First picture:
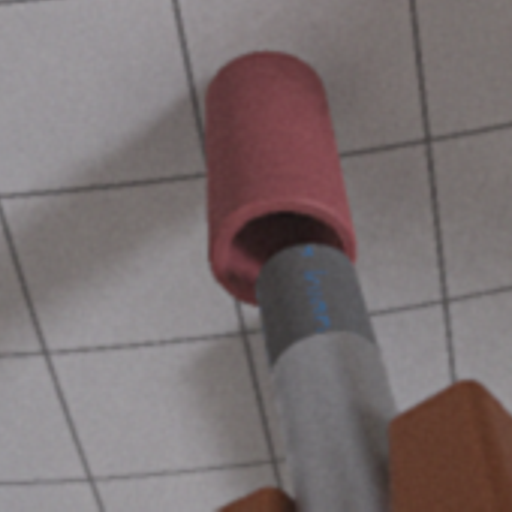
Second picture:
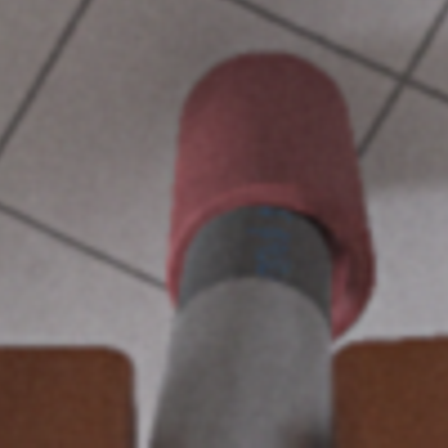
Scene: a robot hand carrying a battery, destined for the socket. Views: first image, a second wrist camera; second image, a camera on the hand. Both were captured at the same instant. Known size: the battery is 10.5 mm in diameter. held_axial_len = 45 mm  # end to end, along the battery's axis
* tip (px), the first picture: (305, 281)
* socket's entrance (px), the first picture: (283, 257)
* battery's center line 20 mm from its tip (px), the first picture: (337, 414)
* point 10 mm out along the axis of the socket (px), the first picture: (290, 318)
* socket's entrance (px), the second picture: (271, 276)
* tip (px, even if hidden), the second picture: (257, 267)
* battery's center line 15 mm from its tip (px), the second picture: (249, 352)
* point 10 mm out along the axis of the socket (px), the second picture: (274, 335)
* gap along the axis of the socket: 2.9 mm
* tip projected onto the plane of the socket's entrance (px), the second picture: (257, 252)
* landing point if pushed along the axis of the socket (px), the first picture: (303, 264)

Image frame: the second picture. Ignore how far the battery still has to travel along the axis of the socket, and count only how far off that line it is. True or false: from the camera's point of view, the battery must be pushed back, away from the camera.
True

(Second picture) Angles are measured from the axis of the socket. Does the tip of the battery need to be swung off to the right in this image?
No.

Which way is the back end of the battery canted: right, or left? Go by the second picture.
It's canted left.

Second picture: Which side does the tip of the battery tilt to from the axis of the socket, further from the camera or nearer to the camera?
further

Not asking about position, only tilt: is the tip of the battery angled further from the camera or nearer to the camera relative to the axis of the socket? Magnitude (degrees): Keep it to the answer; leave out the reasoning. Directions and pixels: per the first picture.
nearer, 1°

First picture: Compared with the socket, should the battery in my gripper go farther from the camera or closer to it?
It should go closer to the camera.

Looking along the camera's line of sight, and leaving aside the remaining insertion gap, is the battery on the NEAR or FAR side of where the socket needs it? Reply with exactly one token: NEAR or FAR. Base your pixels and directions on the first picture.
FAR
